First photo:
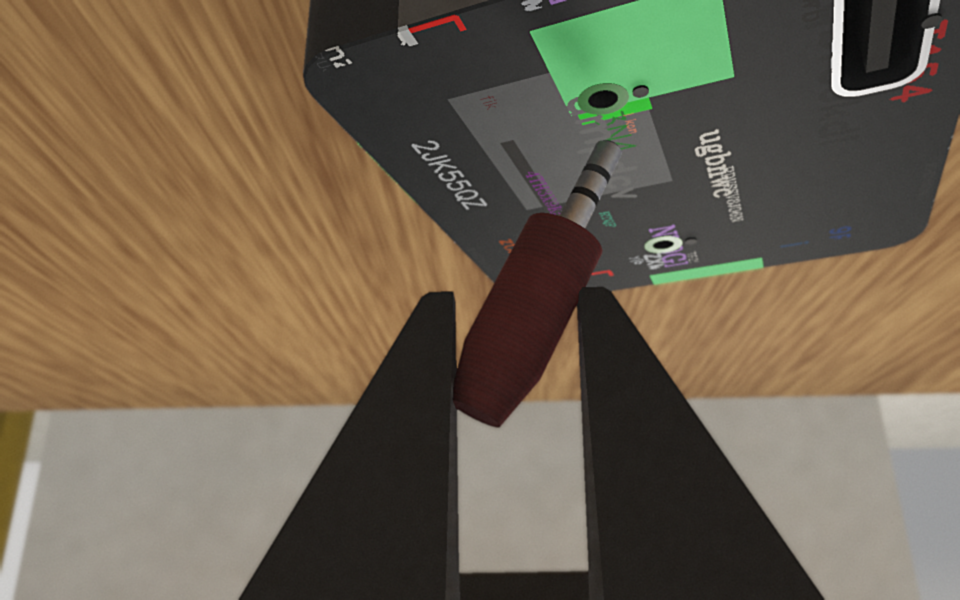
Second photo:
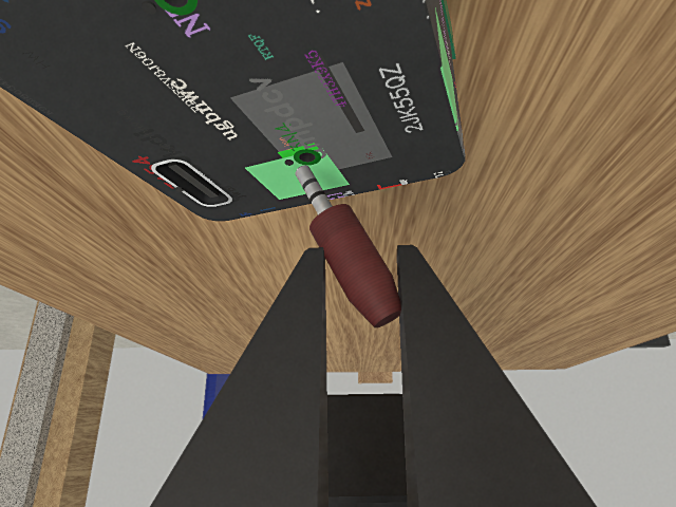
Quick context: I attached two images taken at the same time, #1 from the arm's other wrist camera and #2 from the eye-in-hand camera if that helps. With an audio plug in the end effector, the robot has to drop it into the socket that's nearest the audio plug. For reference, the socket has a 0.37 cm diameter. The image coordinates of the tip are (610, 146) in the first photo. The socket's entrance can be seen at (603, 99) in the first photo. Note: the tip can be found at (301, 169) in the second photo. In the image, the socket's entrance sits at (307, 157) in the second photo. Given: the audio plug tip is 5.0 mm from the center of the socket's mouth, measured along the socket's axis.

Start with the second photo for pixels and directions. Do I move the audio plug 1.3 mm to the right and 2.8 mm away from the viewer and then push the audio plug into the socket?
No. Tilt the audio plug's rear end 27 degrees to the left and 5 degrees away from the viewer, pivoting on its tip. Then make that move, and slide it straight in.
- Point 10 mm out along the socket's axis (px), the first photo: (608, 168)
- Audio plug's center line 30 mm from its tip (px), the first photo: (506, 351)
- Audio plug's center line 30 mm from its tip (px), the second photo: (368, 283)
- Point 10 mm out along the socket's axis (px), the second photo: (306, 195)
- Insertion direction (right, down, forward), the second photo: [-0.01, -0.93, 0.38]
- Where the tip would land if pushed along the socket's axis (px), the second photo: (301, 150)
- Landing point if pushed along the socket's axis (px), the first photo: (607, 113)
